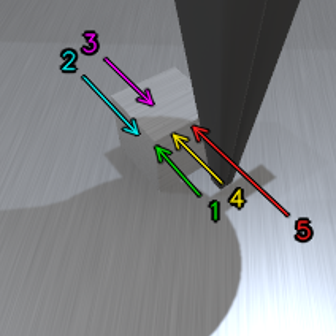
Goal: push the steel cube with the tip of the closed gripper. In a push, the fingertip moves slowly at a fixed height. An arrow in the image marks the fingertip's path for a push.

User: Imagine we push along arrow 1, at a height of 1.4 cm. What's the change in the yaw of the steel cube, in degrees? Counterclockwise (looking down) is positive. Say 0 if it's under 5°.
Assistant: -16
